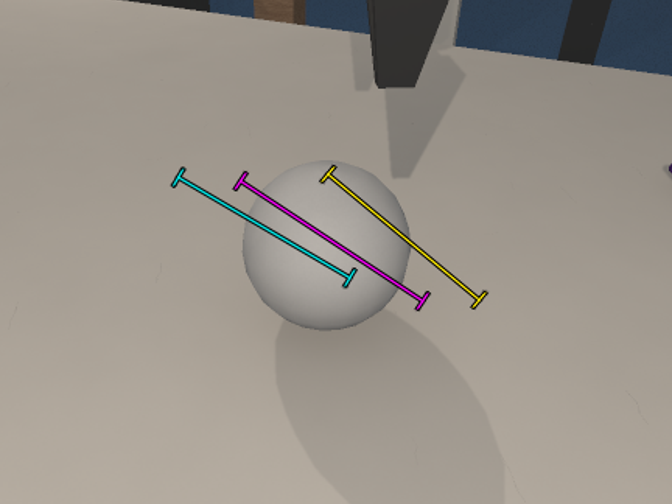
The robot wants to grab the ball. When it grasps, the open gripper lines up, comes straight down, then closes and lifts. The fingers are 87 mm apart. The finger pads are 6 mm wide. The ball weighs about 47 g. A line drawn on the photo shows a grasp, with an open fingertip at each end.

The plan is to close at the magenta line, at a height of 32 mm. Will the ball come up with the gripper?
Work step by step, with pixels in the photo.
Open fingertips: (240, 181) and (422, 301)
Way in: clear.
The fingers overlap it by 21 mm from their tips.
Width at the pads: 50 mm
Once gripped, the pads press on it about 10° from head-on.
Weight: about 47 g
Center of mass: (326, 246), 3 mm horizontally from the middle of where it's gripped
The pads can hold that.
Answer: Yes.
